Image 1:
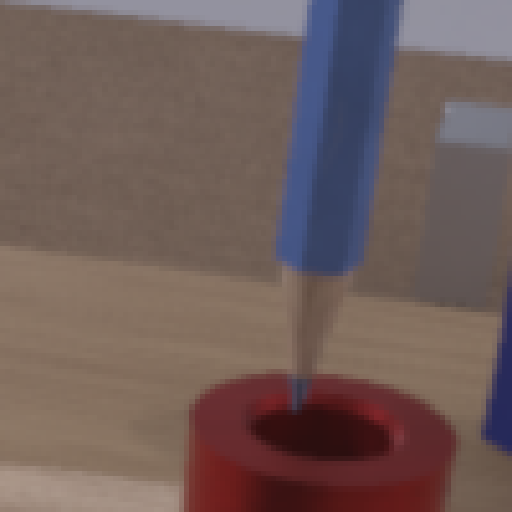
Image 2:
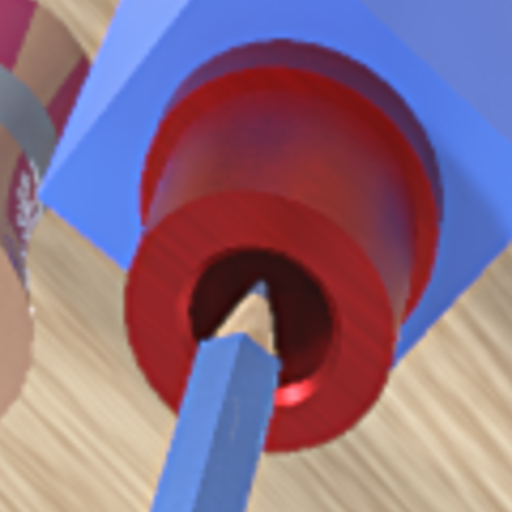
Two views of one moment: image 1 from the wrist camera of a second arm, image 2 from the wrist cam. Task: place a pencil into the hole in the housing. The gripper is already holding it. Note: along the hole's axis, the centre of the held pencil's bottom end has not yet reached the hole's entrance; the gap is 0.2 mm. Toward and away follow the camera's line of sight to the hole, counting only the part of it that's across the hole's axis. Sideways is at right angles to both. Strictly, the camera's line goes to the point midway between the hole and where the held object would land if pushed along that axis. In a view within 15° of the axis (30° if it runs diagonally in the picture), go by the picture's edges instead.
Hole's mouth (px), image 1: (323, 425)
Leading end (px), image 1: (296, 407)
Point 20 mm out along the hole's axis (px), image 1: (351, 212)
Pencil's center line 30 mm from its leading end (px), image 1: (344, 85)
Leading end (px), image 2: (261, 287)
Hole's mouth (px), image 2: (259, 327)
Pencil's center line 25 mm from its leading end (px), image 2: (219, 439)
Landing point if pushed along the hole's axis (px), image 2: (262, 286)
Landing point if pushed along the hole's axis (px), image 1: (296, 409)
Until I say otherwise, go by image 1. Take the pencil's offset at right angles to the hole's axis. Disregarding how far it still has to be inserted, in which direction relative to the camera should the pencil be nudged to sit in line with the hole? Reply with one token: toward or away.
toward
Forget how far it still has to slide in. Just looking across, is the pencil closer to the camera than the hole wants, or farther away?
farther away
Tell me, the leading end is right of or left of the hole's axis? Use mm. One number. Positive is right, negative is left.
-3
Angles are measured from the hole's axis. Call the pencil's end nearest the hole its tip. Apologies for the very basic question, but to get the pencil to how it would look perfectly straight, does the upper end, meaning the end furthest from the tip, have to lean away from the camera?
Yes
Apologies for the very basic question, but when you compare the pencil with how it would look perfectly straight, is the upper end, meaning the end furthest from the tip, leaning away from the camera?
No
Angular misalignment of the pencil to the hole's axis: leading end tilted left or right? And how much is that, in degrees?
Left, 1°
